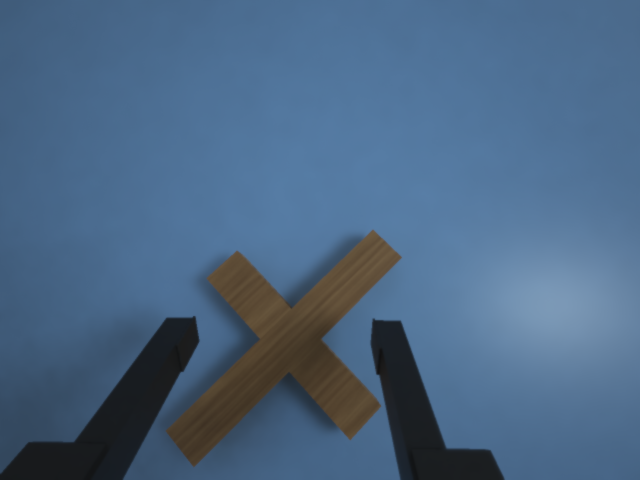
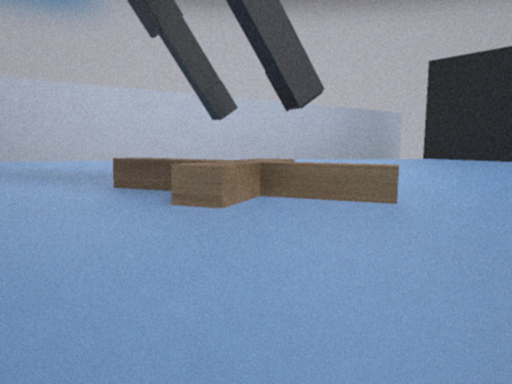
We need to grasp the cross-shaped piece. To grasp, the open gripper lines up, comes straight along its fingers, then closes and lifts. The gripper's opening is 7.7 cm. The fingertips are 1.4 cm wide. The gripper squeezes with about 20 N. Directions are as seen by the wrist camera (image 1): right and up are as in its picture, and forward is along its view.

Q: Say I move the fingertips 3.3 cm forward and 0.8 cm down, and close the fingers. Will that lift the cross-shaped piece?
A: Yes

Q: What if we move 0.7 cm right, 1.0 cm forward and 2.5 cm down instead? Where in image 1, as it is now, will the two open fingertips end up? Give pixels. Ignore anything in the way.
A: (221, 376) and (383, 378)

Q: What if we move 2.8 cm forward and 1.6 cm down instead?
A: (217, 343) and (363, 346)
